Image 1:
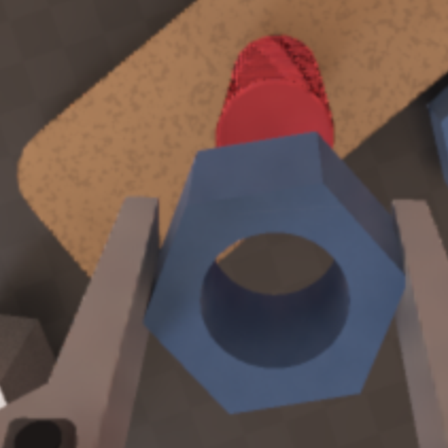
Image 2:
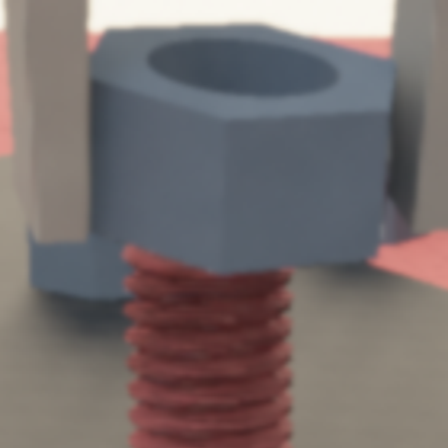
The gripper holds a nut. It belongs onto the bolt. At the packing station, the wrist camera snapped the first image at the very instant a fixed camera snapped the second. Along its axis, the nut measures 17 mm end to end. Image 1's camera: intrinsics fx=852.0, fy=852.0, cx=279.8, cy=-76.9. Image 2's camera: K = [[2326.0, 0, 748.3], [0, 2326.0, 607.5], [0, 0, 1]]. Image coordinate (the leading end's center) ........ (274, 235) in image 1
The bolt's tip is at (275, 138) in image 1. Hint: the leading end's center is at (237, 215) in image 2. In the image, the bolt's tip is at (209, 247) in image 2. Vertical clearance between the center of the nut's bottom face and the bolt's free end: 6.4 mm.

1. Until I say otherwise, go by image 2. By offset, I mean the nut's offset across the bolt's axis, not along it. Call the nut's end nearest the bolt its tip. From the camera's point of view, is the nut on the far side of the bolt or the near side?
The near side
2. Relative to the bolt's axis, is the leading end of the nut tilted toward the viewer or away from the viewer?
Away
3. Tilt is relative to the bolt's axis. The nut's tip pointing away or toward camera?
away
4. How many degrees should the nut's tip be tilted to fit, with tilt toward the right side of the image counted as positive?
3°
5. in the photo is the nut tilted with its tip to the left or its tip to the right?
left
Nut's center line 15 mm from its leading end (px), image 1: (275, 292)
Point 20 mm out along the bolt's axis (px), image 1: (274, 176)
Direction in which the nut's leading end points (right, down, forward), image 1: [-0.01, -0.17, 0.98]
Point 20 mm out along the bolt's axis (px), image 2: (207, 74)
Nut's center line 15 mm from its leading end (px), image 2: (243, 84)
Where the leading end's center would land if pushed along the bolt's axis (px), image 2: (238, 272)
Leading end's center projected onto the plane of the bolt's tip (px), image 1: (275, 220)
